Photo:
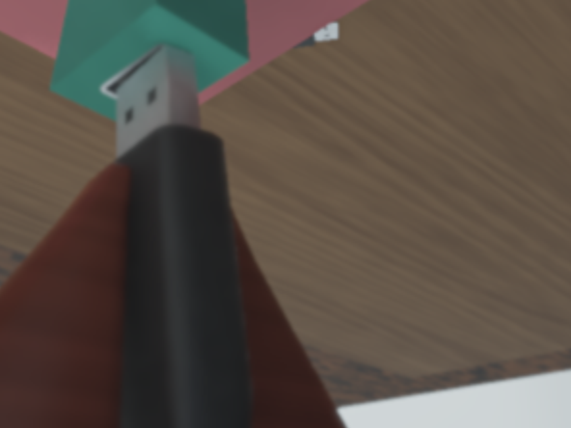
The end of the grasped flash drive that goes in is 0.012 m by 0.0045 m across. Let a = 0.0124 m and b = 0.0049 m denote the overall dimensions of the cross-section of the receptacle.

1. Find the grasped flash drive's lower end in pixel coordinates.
[154, 71]
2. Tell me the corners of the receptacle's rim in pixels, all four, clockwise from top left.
[103, 88], [161, 45], [191, 62], [131, 103]
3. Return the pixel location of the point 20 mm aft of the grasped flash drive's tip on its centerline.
[161, 224]
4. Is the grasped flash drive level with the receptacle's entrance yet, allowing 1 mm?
yes
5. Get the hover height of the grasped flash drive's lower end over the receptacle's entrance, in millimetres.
0
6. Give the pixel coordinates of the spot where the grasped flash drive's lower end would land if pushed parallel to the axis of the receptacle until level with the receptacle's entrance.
[154, 69]
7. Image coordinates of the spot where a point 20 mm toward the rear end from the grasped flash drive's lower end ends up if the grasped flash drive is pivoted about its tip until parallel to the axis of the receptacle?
[143, 219]
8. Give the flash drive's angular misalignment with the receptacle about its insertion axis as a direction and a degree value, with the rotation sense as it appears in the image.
anticlockwise 7 deg
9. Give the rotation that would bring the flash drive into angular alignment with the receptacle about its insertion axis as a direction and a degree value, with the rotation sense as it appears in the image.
clockwise 7 deg
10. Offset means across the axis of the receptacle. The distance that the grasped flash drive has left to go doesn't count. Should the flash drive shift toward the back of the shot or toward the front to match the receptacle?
Toward the back
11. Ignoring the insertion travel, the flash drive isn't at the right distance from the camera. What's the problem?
It's too close to the camera.
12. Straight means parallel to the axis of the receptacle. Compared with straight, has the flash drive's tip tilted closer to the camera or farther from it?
Closer to the camera.
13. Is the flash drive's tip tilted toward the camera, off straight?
Yes.
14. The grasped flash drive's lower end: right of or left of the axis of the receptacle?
right
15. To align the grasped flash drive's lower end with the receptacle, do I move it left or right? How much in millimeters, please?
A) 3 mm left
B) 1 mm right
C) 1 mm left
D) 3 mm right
C
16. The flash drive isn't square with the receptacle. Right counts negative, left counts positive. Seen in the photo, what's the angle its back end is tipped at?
-6°
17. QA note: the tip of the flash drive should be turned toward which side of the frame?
Right
